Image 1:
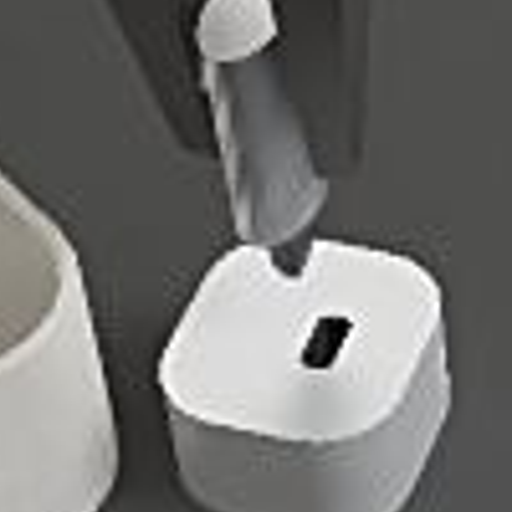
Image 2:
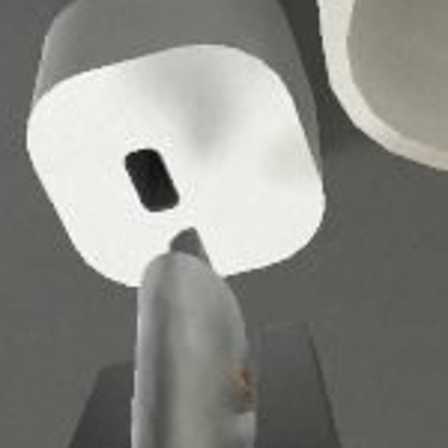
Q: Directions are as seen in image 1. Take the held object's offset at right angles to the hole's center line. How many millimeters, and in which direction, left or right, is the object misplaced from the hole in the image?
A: 2 mm, left
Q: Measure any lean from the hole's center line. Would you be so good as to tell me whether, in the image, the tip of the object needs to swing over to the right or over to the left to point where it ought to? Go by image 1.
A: It needs to swing 2° over to the left.
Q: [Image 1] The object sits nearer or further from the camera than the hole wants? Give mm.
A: Further, 6 mm.
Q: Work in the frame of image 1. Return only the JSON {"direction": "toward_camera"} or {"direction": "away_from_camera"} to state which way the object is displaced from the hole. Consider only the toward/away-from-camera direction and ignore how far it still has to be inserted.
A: {"direction": "away_from_camera"}
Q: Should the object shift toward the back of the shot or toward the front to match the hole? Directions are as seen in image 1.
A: Toward the front
